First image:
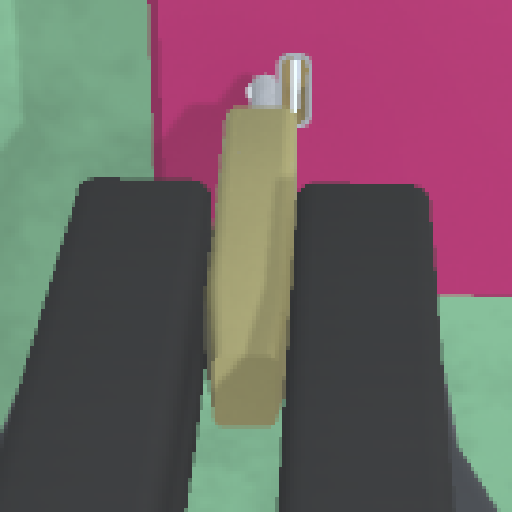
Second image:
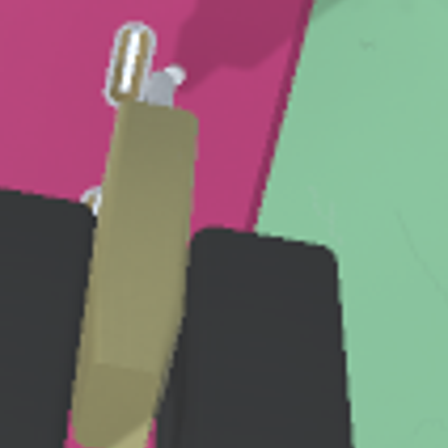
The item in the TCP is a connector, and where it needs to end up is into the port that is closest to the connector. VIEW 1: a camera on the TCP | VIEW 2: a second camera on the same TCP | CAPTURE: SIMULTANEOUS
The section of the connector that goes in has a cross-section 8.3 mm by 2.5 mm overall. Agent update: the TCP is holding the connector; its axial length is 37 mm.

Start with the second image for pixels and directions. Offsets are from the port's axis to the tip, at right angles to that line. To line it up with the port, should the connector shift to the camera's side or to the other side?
the camera's side
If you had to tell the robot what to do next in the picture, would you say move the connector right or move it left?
I'd say move it left.
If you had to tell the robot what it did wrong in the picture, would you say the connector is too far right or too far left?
I'd say it's too far right.
